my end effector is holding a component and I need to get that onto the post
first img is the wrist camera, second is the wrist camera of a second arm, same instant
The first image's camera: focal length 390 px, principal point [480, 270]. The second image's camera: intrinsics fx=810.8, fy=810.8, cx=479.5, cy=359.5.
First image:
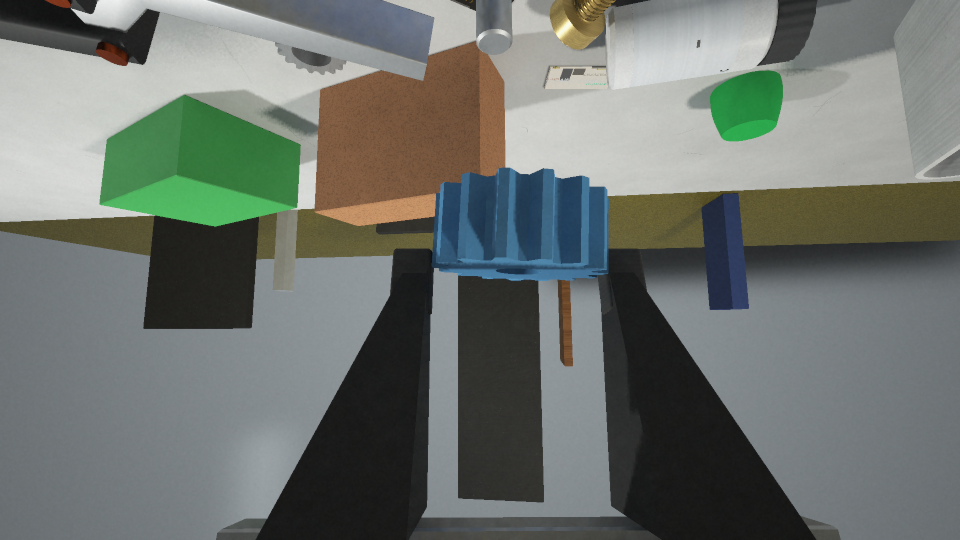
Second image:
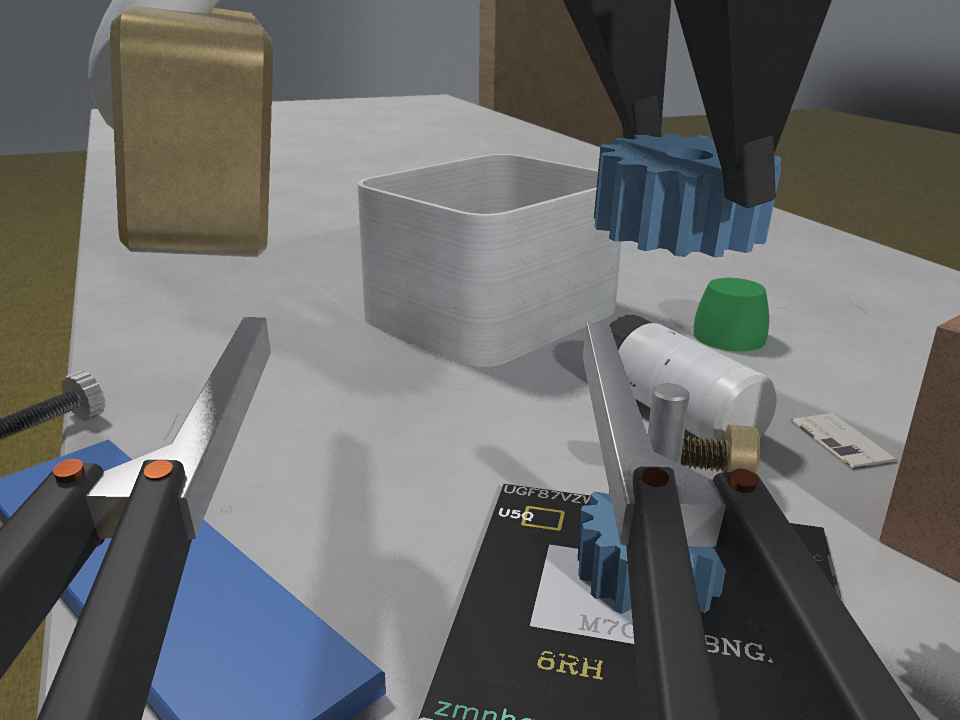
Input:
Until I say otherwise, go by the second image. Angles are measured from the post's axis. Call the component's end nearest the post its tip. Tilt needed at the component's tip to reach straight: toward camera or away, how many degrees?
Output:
Toward, 3°
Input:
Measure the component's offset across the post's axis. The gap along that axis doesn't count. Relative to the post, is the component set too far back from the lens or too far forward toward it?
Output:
Too far back from the lens, 5.4 mm.
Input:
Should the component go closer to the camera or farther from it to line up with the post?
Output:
Closer
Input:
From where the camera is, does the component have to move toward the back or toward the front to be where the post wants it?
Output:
front
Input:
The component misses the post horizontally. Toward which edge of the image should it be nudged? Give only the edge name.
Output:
right
